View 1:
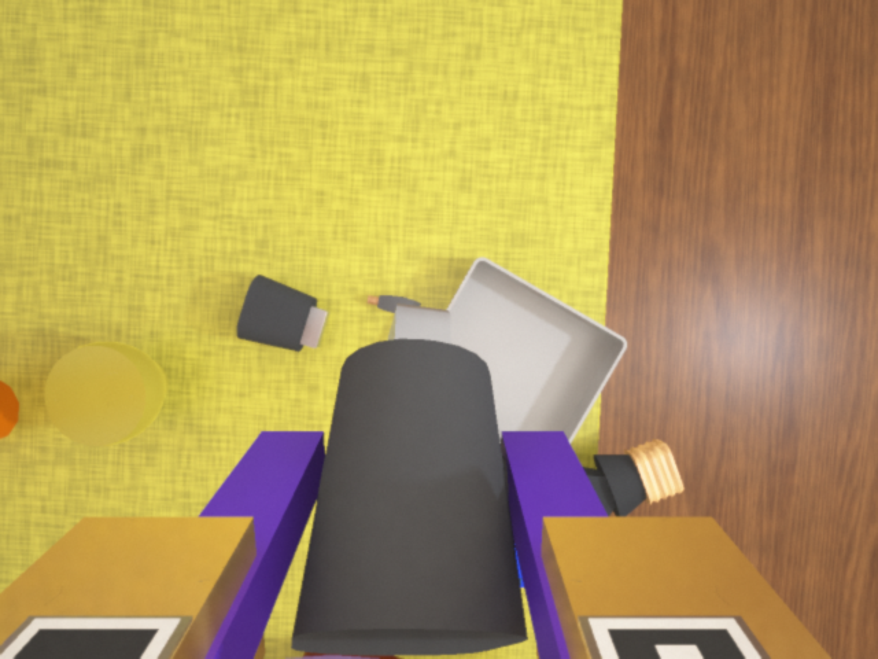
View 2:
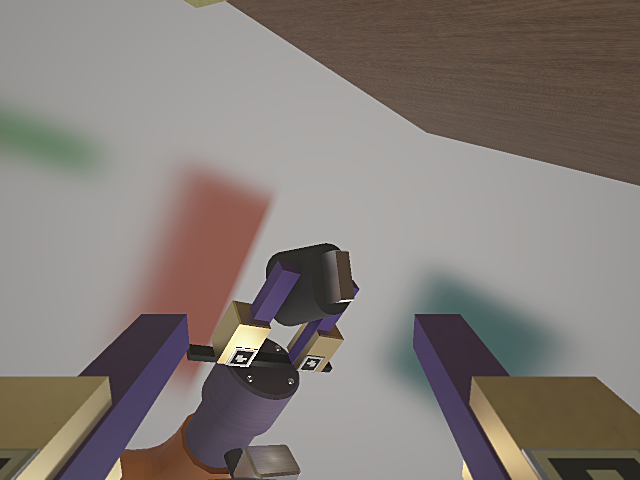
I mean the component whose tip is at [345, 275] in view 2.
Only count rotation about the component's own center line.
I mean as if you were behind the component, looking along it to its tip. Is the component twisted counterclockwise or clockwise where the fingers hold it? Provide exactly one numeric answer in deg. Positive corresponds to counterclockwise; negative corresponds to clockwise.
-13
